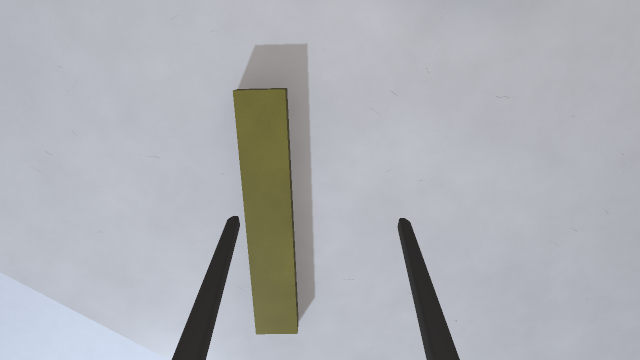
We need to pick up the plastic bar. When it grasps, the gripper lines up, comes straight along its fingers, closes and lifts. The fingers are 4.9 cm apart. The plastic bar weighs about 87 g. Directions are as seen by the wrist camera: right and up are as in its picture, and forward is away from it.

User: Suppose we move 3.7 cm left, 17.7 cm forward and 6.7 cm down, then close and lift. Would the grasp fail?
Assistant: No

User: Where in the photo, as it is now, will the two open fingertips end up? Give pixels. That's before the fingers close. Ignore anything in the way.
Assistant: (242, 279) and (303, 280)
